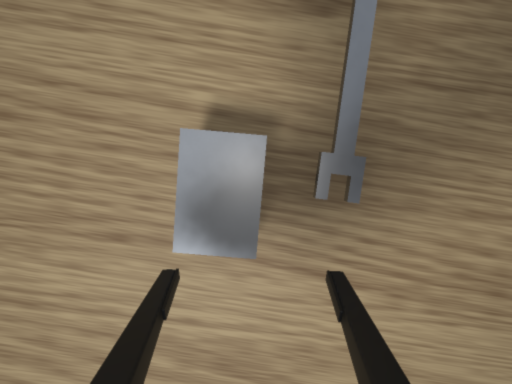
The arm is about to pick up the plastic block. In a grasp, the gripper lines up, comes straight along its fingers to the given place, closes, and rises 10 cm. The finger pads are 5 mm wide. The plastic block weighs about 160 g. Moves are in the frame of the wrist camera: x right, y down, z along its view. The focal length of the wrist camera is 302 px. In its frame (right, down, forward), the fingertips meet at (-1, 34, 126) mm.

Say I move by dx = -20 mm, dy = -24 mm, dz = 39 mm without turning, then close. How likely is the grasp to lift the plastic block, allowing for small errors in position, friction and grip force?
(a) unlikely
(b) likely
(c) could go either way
c

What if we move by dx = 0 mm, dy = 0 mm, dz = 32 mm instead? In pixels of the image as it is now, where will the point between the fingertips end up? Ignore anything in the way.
(253, 257)

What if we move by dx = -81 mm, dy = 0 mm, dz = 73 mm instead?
(130, 243)

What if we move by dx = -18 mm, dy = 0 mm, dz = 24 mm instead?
(217, 260)

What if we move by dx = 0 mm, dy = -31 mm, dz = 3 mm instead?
(253, 200)

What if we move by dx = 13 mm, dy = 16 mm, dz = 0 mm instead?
(283, 313)

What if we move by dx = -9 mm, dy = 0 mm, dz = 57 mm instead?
(239, 248)

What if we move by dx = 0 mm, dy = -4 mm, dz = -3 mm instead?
(252, 265)
